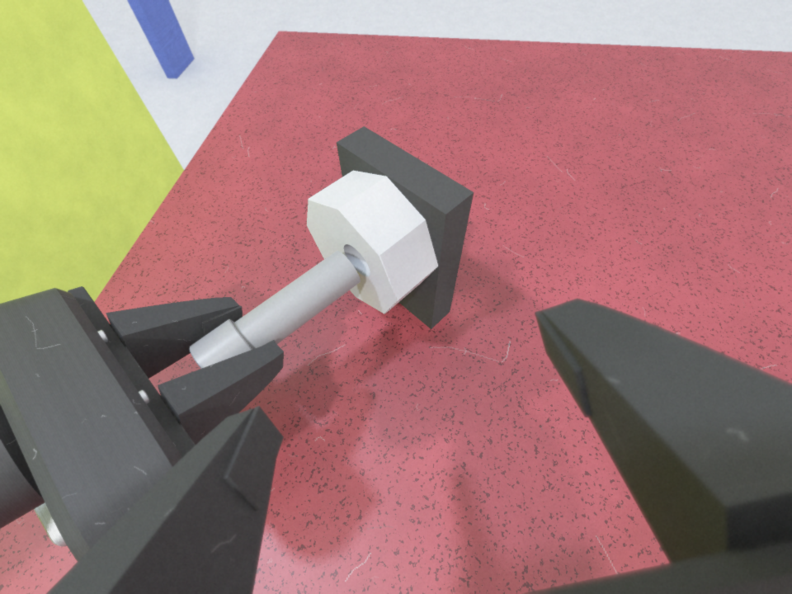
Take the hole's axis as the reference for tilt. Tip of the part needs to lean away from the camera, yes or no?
Yes
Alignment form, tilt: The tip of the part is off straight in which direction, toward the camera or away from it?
The tip is off straight by 5.1° toward the camera.
